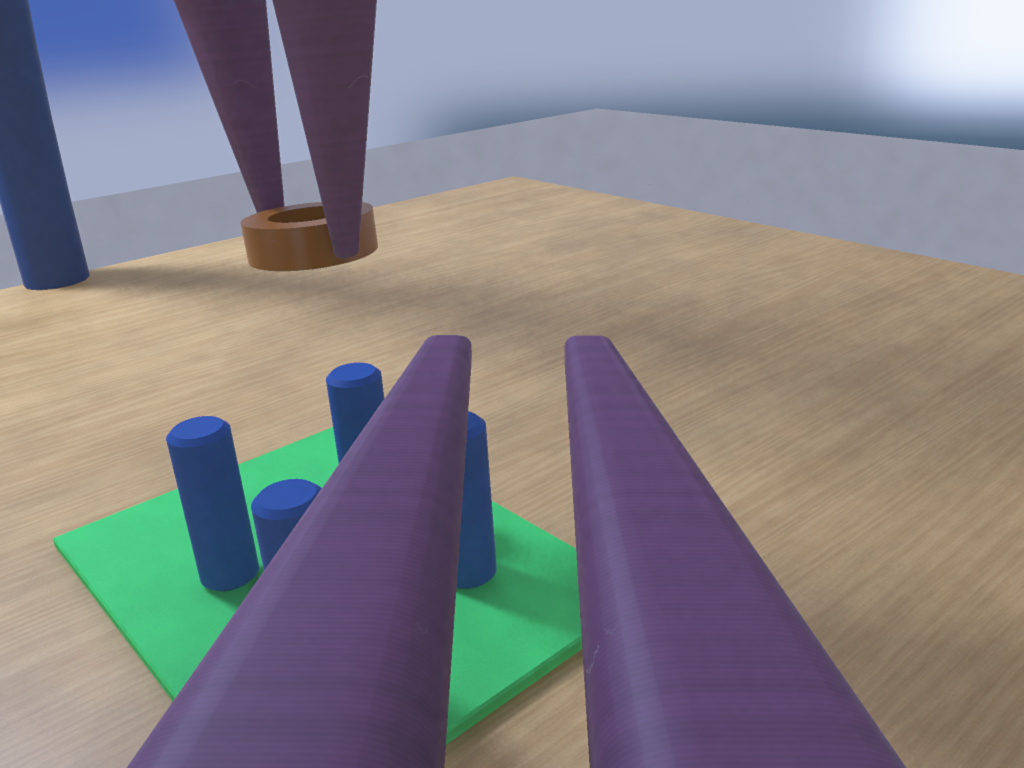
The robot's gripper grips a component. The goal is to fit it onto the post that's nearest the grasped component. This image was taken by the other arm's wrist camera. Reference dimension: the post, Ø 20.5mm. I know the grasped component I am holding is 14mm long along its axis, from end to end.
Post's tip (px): (352, 371)
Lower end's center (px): (314, 254)
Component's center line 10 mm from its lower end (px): (309, 225)
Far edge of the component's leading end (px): (312, 241)
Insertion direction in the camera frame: [0.05, 0.91, 0.41]
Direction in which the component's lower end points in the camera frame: [0.08, 0.93, 0.37]
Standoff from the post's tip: 45 mm
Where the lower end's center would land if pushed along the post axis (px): (331, 372)
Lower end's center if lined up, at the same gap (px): (336, 252)
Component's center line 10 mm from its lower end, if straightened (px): (309, 226)
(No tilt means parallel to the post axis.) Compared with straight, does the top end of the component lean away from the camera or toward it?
away
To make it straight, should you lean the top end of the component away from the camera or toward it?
toward
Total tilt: 2.8°
